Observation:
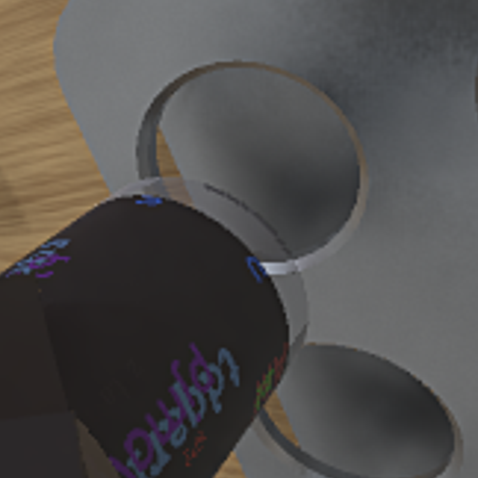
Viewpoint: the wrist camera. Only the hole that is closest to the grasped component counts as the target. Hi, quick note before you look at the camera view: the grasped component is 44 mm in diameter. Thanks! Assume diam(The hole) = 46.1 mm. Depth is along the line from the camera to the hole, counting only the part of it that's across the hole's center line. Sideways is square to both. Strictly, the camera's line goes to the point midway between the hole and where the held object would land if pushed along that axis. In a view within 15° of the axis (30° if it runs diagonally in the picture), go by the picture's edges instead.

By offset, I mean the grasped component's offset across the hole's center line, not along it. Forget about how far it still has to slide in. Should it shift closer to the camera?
Yes
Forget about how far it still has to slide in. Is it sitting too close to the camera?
No
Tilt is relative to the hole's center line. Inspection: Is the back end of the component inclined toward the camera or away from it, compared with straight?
The back end is inclined 2° toward the camera.
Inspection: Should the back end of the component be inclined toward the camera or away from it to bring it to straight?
The back end should be inclined 2° away from the camera.
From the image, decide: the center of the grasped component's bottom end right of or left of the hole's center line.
Right
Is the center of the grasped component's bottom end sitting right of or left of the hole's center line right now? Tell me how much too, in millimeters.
5.4 mm right
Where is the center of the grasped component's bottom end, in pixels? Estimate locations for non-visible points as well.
(190, 285)
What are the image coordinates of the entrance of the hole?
(241, 176)
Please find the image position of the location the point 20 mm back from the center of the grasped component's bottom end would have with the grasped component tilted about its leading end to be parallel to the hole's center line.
(141, 351)
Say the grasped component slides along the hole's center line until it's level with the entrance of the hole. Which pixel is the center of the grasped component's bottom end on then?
(256, 198)
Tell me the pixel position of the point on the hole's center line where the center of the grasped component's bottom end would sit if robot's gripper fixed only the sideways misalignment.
(172, 260)
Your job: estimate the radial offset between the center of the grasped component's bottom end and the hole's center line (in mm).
5.8
